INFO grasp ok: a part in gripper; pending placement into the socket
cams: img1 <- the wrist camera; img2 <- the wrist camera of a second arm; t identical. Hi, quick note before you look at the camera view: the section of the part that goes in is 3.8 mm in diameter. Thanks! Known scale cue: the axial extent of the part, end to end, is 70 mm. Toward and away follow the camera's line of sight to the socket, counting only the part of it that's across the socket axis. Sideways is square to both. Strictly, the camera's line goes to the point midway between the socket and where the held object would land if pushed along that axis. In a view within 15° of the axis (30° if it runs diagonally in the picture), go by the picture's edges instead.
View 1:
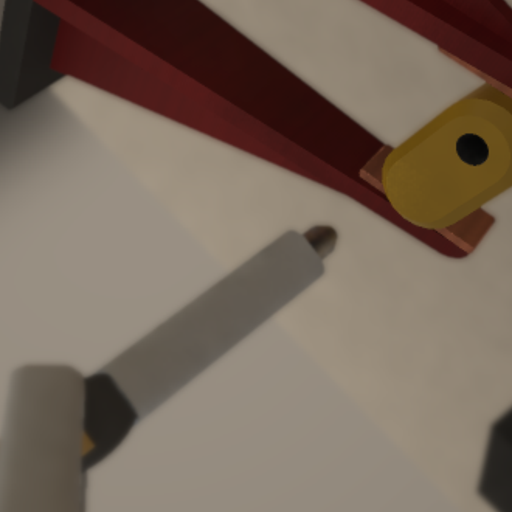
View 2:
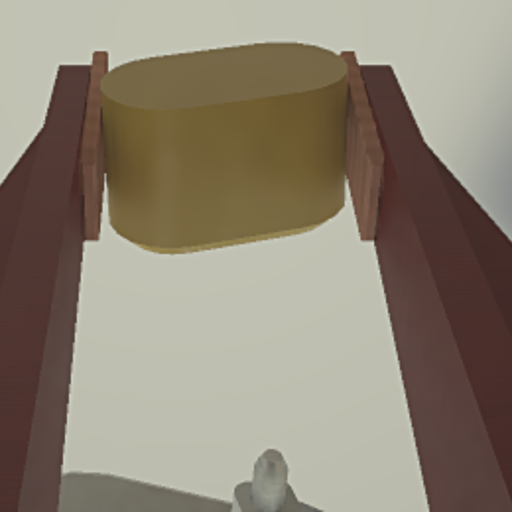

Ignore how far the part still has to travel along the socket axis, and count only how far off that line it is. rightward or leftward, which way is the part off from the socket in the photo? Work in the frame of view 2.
leftward

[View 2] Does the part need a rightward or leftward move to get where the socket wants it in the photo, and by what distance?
Rightward, 1.0 mm

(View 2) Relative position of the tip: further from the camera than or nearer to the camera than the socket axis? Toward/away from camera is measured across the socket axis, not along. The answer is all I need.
Nearer

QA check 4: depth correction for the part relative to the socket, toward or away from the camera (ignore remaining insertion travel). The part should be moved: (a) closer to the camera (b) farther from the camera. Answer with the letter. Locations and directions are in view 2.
b

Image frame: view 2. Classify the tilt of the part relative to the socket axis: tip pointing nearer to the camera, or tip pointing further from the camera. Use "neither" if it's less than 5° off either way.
neither

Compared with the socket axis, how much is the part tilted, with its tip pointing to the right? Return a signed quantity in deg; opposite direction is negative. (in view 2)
6

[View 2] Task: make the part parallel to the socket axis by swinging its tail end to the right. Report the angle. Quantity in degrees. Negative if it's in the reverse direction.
6
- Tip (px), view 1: (330, 233)
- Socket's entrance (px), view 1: (472, 149)
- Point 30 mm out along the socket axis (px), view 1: (343, 243)
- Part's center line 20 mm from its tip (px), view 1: (211, 324)
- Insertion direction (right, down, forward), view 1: [0.71, -0.39, 0.59]
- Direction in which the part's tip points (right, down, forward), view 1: [0.73, -0.46, 0.51]
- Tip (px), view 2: (272, 455)
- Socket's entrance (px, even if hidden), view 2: (280, 212)
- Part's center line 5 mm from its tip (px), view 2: (268, 492)
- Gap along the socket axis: 28.8 mm
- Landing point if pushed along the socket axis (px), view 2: (270, 223)
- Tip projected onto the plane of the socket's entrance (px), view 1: (454, 145)

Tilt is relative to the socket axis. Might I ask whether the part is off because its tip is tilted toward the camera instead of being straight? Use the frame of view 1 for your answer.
Yes

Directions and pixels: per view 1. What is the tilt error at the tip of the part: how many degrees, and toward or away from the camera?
6° toward the camera

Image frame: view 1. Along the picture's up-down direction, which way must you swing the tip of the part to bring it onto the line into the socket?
Downward

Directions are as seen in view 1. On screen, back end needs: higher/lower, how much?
Higher, 2°
